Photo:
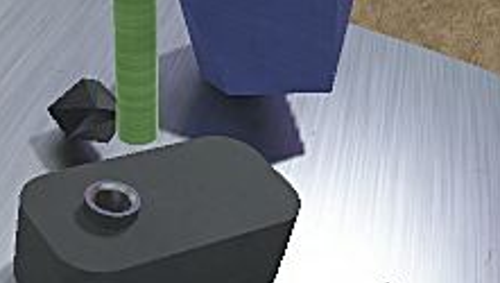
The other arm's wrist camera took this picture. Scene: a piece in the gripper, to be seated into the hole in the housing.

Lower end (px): (137, 133)
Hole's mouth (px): (112, 197)
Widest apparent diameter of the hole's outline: 39 px
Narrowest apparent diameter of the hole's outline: 24 px
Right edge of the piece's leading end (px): (157, 134)
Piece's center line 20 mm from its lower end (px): (136, 61)
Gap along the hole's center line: 24 mm
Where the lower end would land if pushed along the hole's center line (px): (123, 210)

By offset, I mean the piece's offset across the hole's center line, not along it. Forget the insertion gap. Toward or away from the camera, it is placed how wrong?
Too much toward the camera

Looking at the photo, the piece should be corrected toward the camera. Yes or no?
No

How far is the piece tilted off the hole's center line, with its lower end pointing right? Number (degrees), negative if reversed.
9
